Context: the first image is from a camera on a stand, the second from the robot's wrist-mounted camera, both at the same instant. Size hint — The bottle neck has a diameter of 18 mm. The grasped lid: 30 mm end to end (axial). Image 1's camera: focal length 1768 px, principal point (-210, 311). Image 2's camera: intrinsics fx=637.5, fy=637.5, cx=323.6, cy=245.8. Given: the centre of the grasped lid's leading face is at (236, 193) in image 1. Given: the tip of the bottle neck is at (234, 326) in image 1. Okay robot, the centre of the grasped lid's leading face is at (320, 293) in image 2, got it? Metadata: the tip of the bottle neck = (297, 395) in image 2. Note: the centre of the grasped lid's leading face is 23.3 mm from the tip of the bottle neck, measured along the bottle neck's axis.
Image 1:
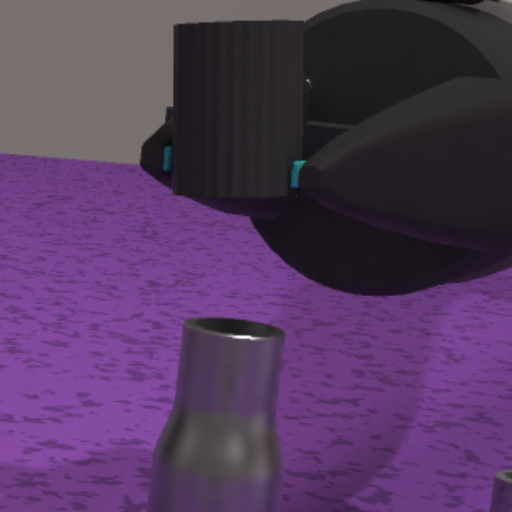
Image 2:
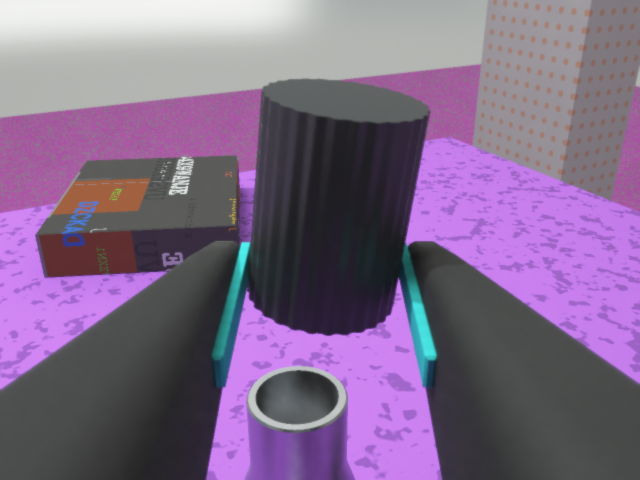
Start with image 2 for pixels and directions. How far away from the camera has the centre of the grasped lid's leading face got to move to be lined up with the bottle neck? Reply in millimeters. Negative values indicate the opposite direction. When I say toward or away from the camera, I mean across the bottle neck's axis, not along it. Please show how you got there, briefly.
Image 2: lower end at (320, 293), bottle neck at (297, 395)
Image 1: lower end at (236, 193), bottle neck at (234, 326)
Let g be the gap along the axis, d the offset away from image 2's camera, and s the offset to the right in image 2
s ≈ 4.1 mm
In image 2 it looks 15.2 mm out along the axis: 0.78 g + 0.63 d - 0.01 s = 15.2
In image 1 it looks 23.9 mm out along the axis: 0.98 g - 0.16 d + 0.06 s = 23.9
Solving: g = 23.4 mm, d = -4.7 mm
So: 4.7
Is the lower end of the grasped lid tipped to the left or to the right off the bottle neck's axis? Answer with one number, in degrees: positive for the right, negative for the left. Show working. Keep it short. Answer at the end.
Lower end at (320, 293)
30 mm back along its center line: (345, 101)
If it were straight, that would be at (320, 99)
The difference has a component of 25.6 px to the right
At about 7.46 px/mm, that's 25.6 / 7.46 = 3.4 mm
Its tail end leans asin(3.4 / 30) = 7° that way, so its lower end points to the left
So: -7
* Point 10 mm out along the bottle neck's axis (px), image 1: (241, 271)
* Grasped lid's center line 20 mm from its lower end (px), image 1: (237, 82)
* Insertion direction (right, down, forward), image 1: [-0.07, 0.98, 0.19]
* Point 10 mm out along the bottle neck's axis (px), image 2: (296, 348)
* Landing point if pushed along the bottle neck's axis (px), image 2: (321, 411)
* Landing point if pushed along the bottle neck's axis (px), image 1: (221, 319)
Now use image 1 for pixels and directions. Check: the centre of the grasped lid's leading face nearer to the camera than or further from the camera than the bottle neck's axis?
Further
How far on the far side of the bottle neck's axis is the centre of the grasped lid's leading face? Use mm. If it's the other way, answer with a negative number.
5.5
